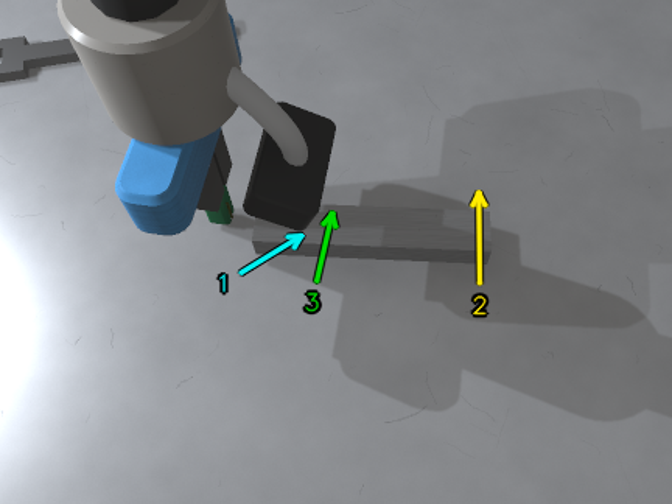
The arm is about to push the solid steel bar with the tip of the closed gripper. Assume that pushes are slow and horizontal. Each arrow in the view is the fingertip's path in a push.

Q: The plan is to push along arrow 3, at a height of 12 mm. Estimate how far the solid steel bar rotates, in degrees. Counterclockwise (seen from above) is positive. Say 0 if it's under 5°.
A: -23
